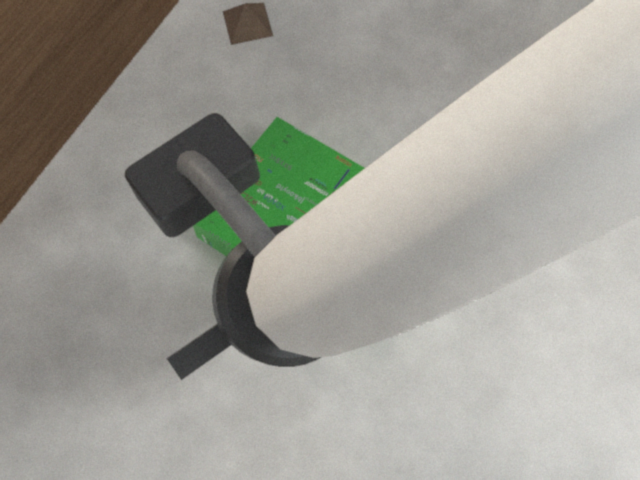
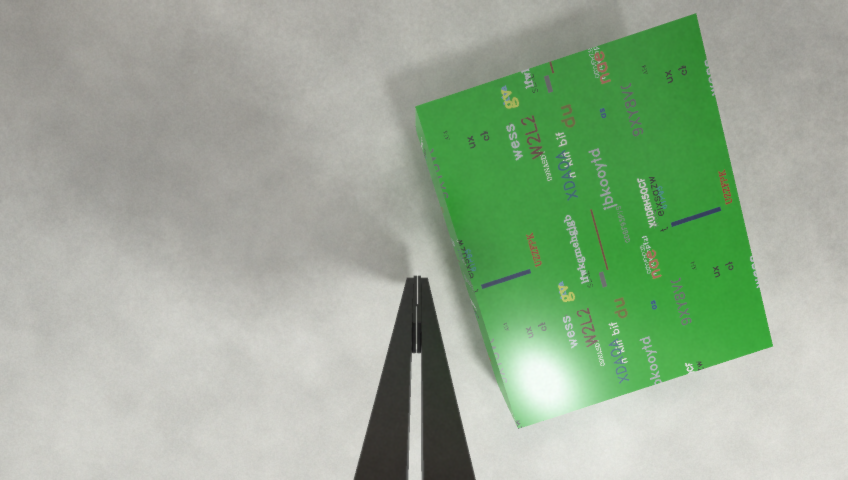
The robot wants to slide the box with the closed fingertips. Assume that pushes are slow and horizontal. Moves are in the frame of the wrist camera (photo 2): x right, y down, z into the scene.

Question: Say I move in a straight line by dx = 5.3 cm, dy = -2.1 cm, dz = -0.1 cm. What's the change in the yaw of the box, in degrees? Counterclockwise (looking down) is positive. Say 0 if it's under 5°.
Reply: 0

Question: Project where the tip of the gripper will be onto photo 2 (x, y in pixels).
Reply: (544, 239)
